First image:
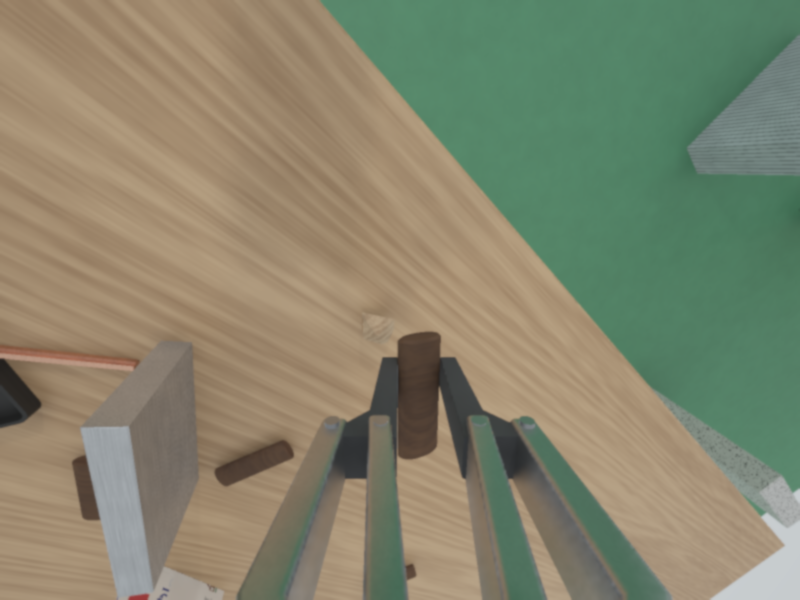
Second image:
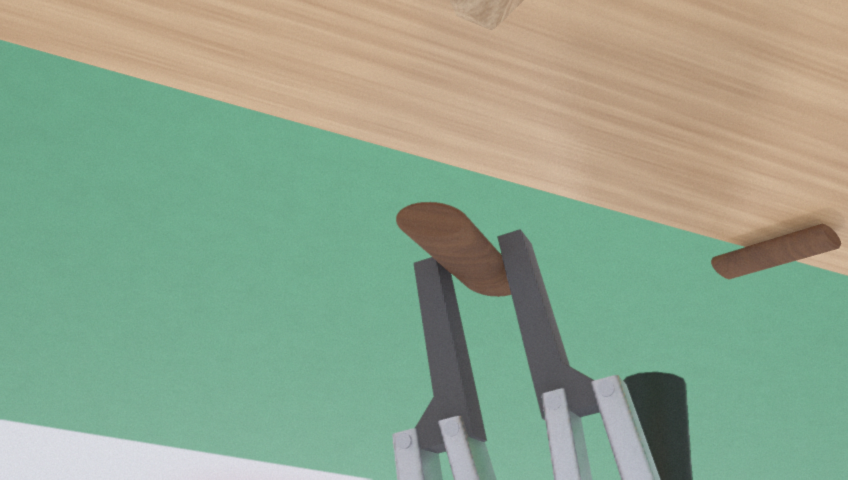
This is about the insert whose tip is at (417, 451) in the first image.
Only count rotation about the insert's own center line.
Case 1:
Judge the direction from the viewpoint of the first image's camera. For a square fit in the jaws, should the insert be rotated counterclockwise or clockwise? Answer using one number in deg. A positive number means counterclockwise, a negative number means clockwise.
-26

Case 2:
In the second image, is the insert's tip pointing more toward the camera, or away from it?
Toward
